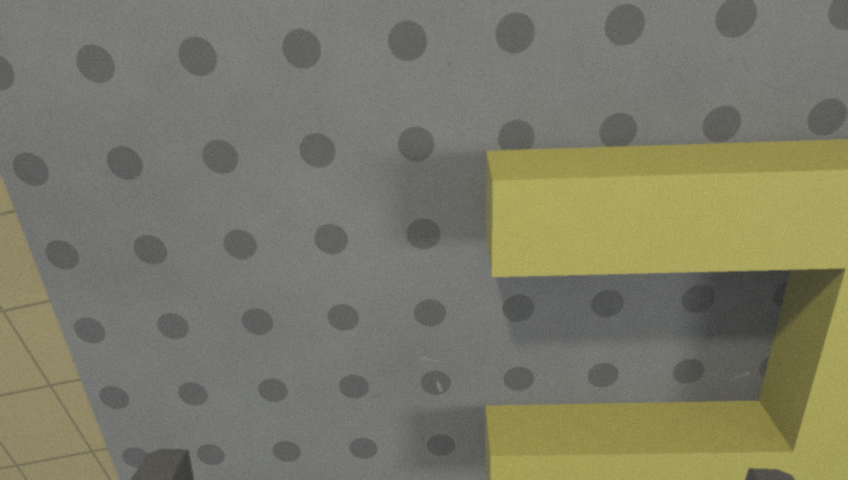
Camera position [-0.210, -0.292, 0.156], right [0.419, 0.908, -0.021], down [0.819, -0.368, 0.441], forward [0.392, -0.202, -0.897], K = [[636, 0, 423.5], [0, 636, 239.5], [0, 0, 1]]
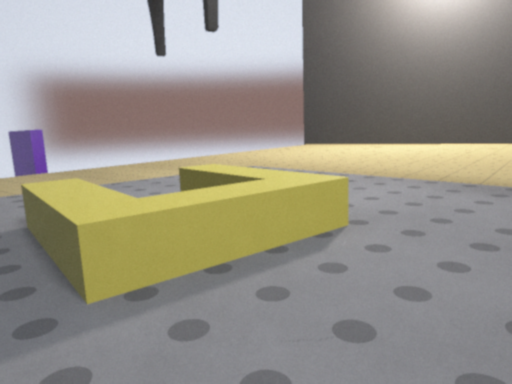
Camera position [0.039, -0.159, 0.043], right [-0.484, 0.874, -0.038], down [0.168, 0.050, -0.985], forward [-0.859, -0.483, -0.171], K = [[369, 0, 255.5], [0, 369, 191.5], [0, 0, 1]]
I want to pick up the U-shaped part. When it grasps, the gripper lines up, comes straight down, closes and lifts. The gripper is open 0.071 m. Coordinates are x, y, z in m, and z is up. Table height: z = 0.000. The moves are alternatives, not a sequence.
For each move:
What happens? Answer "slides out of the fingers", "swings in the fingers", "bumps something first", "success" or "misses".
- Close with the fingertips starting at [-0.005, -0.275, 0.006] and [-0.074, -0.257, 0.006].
success
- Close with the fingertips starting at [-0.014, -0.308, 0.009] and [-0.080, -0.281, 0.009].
success
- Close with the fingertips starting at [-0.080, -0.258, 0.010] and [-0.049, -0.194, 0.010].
success
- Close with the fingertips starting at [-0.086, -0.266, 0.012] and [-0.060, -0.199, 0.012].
success
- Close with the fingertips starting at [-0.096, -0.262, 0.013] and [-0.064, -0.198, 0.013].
success
